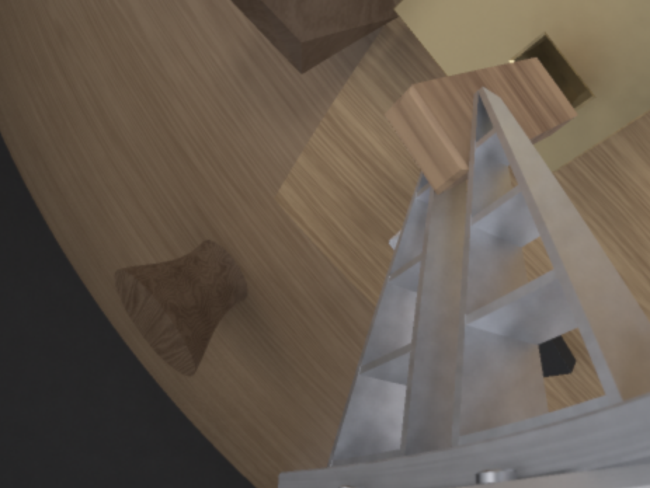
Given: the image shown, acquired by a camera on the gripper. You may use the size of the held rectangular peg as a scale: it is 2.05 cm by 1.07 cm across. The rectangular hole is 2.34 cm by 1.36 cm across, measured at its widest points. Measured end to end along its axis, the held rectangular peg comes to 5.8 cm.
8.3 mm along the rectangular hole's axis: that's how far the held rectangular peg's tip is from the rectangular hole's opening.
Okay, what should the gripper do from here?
Swing the held rectangular peg's rear end 8° to the right and 6° toward the bottom of the picture, pivoting on its tip. Turn it 2° clockwise, as seen from its rear end. Shift the held rectangular peg 3.1 mm toward the top of the picture. Then guide it straight in.
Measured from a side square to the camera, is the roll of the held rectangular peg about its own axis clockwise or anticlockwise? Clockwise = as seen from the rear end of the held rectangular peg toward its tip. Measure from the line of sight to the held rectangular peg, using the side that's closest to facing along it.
anticlockwise
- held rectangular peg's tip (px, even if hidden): (545, 95)
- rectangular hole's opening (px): (551, 78)
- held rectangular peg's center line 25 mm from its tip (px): (503, 111)
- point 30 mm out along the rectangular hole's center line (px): (518, 108)
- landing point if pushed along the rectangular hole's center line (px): (553, 88)
